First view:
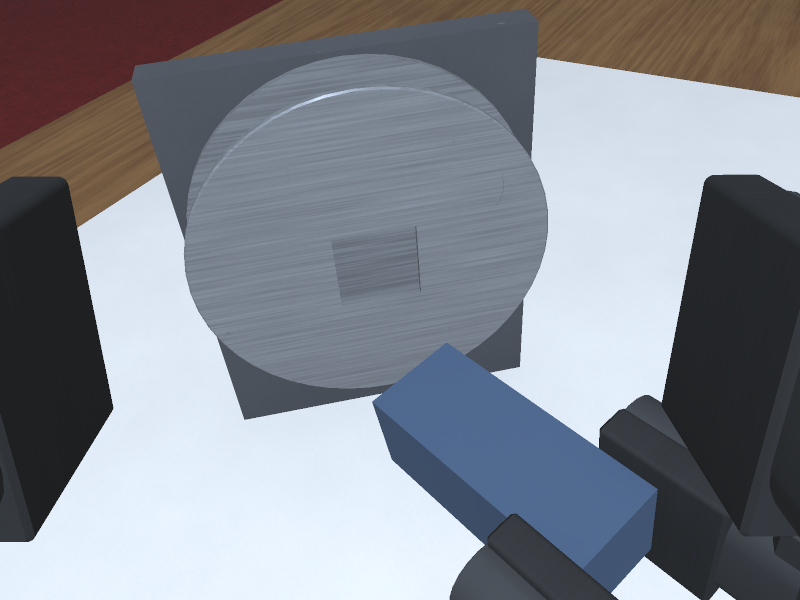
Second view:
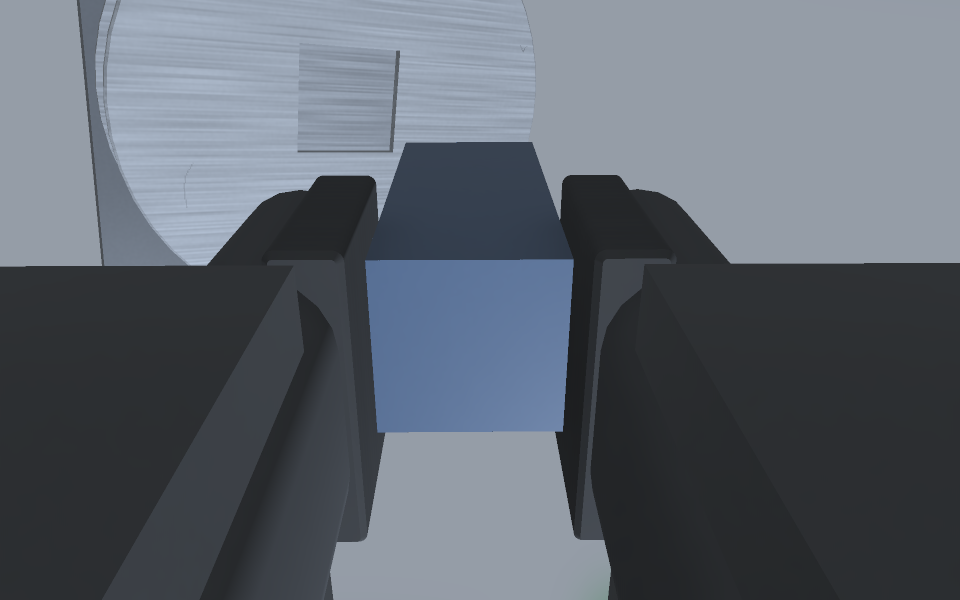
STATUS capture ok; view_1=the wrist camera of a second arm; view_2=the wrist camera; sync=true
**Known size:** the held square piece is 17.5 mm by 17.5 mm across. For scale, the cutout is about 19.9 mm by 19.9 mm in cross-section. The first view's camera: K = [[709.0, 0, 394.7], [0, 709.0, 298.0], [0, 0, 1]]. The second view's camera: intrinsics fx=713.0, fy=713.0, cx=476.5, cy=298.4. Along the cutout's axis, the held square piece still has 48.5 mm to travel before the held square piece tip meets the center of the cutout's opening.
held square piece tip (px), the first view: (418, 402)
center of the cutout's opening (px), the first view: (378, 267)
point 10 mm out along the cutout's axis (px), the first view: (385, 294)
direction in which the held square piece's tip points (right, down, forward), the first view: [-0.64, -0.44, 0.64]
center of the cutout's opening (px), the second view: (349, 101)
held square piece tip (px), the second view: (469, 202)
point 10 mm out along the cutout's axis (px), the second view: (369, 111)
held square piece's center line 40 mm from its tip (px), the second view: (469, 334)
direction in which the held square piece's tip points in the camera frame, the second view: [-0.01, -0.43, 0.90]
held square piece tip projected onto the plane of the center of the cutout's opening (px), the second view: (348, 131)
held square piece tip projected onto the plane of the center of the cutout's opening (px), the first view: (375, 248)
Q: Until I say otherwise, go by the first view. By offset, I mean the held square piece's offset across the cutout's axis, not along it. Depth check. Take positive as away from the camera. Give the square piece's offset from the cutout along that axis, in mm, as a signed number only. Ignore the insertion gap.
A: -5.7
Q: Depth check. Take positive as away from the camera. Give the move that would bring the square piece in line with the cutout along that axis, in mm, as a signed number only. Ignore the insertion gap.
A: +5.7
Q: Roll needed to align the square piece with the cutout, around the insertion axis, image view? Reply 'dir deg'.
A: cw 7
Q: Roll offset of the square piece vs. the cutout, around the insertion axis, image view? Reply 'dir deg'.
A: ccw 7
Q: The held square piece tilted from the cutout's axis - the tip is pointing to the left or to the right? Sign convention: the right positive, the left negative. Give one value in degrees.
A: -29
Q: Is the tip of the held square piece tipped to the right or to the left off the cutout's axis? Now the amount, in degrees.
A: left, 29 degrees
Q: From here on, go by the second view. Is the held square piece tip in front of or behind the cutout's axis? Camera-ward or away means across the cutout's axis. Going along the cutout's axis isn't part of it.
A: behind
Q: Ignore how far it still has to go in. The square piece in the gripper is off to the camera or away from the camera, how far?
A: Away from the camera, 2.5 mm.
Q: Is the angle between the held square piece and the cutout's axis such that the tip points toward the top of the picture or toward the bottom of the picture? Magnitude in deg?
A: up, 14 degrees
